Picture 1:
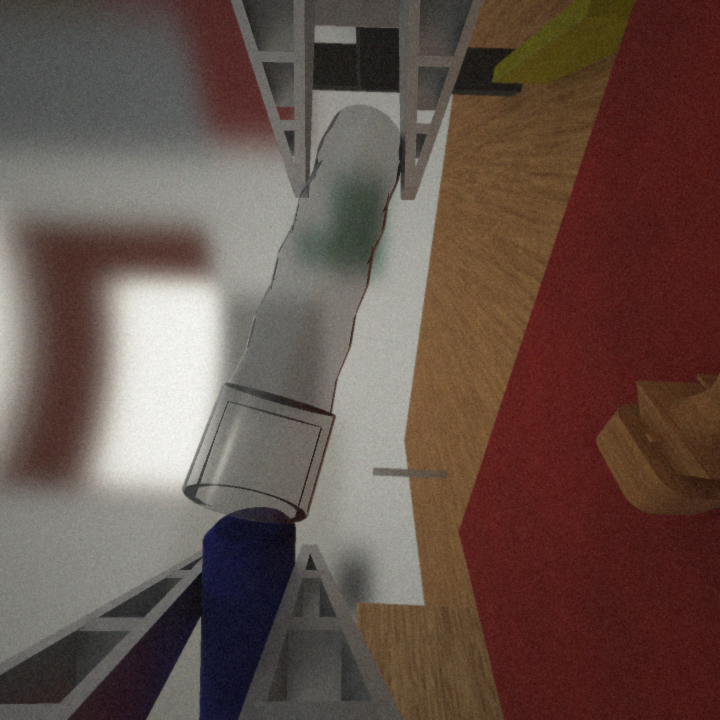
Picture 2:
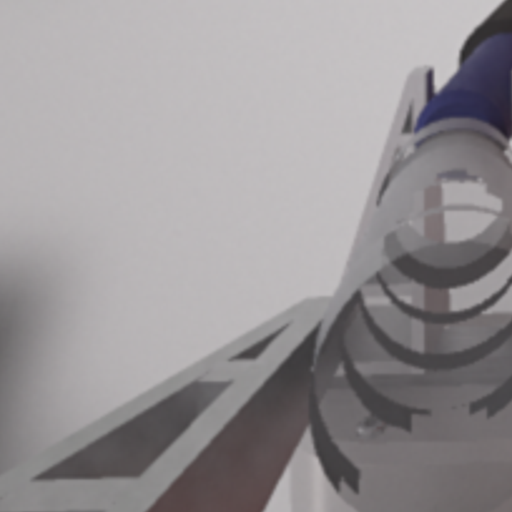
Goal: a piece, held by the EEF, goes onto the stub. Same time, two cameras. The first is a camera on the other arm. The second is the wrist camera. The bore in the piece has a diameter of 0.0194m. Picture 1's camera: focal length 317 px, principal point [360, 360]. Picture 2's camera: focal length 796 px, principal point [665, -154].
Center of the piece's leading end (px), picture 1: [247, 501]
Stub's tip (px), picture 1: [251, 522]
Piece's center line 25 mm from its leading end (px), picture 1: [289, 376]
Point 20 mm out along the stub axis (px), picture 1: [253, 425]
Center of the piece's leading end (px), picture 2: [454, 185]
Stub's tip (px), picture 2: [457, 140]
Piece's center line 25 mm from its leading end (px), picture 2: [453, 212]
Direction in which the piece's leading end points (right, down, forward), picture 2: [-0.24, 0.23, 0.94]
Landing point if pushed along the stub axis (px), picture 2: [464, 169]
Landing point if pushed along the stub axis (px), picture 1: [247, 537]

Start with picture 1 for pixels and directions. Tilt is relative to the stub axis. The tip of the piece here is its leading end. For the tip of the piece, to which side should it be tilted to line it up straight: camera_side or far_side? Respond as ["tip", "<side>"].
["tip", "far_side"]

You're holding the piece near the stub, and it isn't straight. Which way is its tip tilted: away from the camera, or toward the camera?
toward

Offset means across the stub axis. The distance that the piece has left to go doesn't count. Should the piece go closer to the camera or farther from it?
Farther

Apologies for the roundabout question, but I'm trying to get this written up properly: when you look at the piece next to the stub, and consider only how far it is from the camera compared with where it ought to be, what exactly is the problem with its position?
It's too close to the camera

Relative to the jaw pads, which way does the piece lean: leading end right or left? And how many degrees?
14.6 degrees left

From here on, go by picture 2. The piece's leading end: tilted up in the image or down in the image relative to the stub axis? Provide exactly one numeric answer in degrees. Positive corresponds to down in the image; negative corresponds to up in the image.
13.8

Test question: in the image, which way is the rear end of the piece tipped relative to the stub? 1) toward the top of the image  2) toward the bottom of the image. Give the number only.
1
